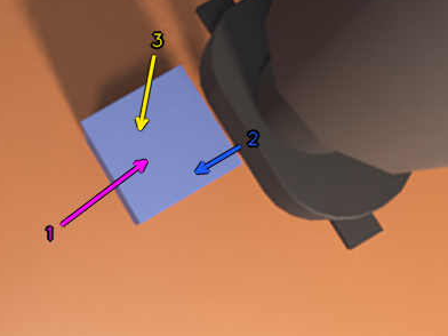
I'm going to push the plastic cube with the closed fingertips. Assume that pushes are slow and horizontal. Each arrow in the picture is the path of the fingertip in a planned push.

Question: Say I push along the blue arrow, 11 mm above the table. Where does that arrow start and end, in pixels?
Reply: From [239, 147] to [197, 171]

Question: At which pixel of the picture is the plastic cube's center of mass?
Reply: [156, 151]

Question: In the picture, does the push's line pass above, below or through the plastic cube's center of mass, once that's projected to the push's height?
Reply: Below it

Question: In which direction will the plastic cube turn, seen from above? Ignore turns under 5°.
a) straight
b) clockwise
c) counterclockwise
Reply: b
